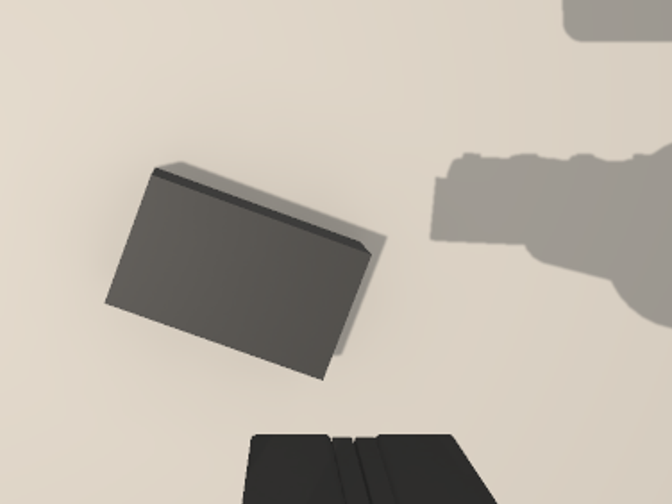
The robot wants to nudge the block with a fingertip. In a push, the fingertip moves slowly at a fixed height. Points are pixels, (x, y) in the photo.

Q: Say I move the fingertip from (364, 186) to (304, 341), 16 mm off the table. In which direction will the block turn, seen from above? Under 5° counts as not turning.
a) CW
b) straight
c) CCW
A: a
